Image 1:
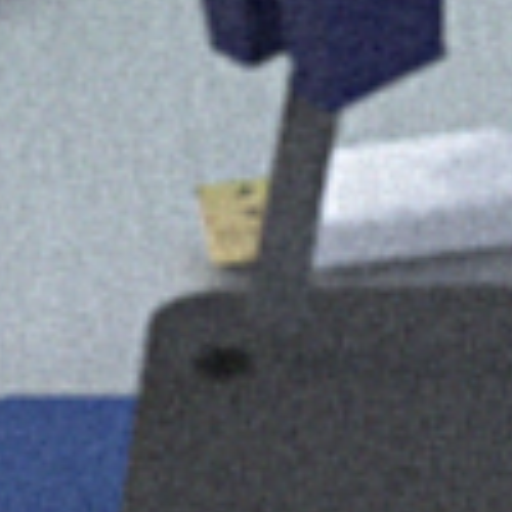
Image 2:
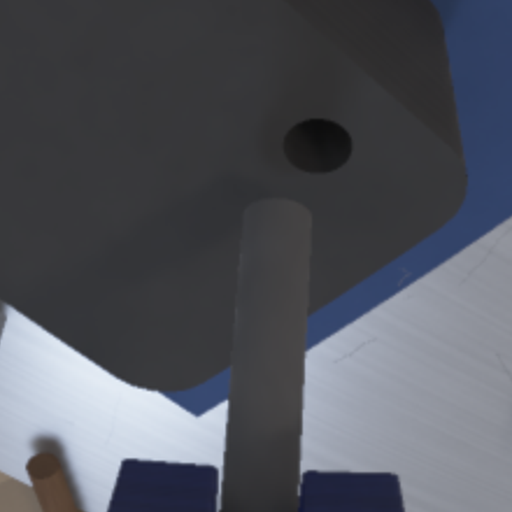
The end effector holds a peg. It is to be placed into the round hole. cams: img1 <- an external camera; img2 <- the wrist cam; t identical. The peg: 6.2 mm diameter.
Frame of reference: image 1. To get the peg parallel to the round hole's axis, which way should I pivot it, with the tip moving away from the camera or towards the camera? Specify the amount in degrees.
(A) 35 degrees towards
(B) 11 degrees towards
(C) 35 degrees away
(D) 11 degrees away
D

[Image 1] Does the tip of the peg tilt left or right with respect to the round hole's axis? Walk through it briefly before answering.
Tip at (272, 319)
20 mm back along its center line: (306, 139)
If it were straight, that would be at (259, 150)
The difference has a component of 47.6 px right
At about 9.57 px/mm, that's 47.6 / 9.57 = 5.0 mm
Its rear end leans asin(5.0 / 20) = 14° that way, so its tip points left
=> left
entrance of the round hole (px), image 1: (222, 363)
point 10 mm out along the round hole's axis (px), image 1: (215, 280)
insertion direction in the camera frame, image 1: [0.03, 0.77, 0.64]
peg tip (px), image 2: (277, 216)
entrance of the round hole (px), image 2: (317, 146)
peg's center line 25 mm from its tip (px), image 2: (261, 475)
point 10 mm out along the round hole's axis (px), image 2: (316, 217)
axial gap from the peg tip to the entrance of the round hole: 4.8 mm
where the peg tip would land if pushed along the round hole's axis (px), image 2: (279, 183)
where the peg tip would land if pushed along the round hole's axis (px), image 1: (275, 358)

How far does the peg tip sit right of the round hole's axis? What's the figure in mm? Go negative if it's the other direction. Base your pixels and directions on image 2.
-3.4

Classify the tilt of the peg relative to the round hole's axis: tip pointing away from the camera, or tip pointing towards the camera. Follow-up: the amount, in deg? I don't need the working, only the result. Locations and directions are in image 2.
towards, 18 degrees

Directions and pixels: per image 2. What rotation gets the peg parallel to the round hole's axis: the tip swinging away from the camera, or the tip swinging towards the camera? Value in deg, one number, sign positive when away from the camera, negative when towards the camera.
18
